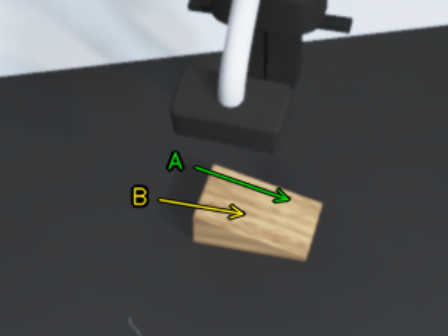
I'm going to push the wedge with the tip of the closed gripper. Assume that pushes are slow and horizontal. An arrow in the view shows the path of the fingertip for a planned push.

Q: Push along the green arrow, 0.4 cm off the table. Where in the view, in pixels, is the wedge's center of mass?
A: [245, 213]

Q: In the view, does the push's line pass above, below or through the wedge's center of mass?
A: Above it

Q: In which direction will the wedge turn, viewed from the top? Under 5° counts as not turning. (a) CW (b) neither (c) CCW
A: a
